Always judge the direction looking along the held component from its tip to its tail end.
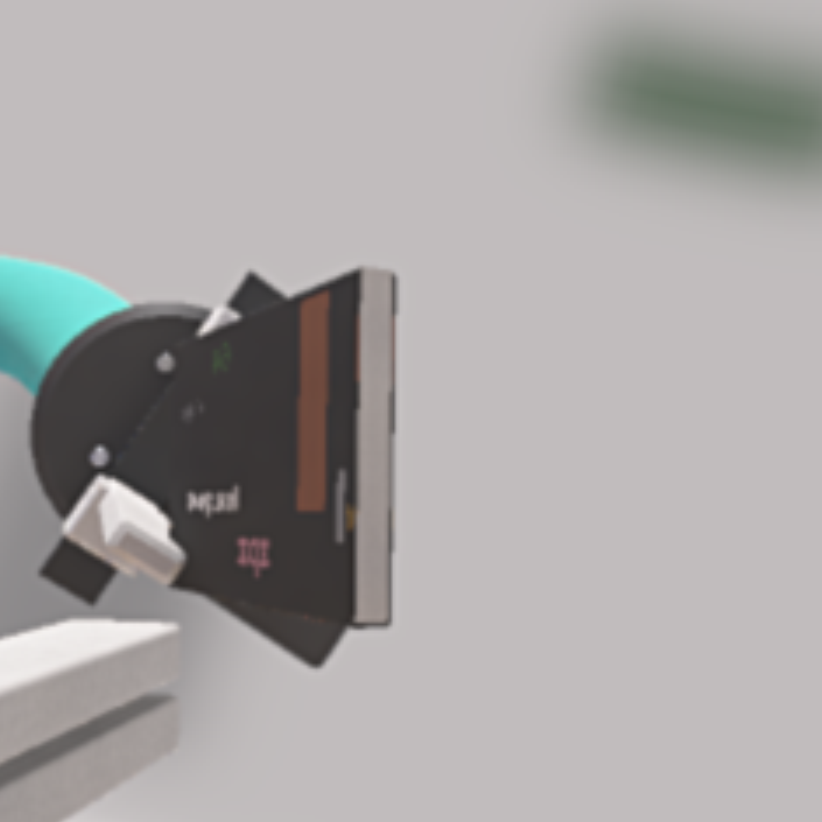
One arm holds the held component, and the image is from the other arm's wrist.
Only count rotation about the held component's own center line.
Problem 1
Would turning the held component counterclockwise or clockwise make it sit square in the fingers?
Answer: Clockwise
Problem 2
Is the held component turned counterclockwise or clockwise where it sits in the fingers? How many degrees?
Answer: Counterclockwise, 31 degrees
